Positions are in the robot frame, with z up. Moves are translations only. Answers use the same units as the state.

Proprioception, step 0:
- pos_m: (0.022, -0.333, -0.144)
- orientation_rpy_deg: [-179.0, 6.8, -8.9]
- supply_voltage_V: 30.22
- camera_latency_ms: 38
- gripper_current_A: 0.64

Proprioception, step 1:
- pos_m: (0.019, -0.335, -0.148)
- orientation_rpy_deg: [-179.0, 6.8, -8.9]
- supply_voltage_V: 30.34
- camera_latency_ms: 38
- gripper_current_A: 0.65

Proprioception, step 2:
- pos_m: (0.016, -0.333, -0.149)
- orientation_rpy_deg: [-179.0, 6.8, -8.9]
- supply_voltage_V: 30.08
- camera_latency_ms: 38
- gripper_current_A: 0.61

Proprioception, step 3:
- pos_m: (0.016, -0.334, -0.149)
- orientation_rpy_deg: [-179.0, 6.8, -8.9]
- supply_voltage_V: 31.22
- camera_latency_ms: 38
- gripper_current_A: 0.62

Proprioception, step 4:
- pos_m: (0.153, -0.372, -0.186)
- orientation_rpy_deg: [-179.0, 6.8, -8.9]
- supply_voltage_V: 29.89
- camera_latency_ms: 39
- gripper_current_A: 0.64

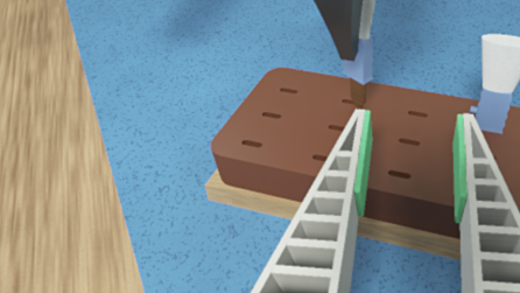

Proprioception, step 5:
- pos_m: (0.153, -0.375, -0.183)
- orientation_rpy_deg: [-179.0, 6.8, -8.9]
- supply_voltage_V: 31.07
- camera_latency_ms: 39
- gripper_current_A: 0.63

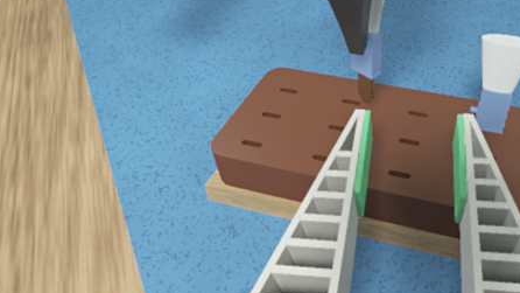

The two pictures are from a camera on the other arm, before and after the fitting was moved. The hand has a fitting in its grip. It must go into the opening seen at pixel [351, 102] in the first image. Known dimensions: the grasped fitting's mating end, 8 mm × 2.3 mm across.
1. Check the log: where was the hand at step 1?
(0.019, -0.335, -0.148)

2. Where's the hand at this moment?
(0.153, -0.375, -0.183)
